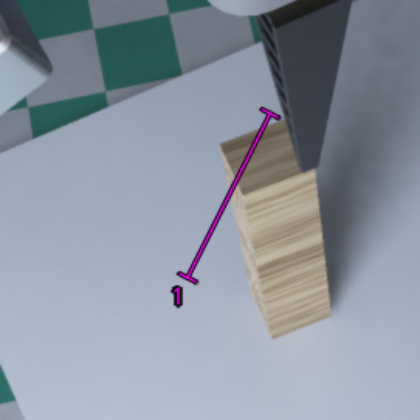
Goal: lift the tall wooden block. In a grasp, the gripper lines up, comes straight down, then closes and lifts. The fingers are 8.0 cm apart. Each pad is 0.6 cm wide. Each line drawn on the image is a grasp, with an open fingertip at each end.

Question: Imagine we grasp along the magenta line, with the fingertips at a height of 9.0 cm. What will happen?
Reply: It slips out as the fingers close.
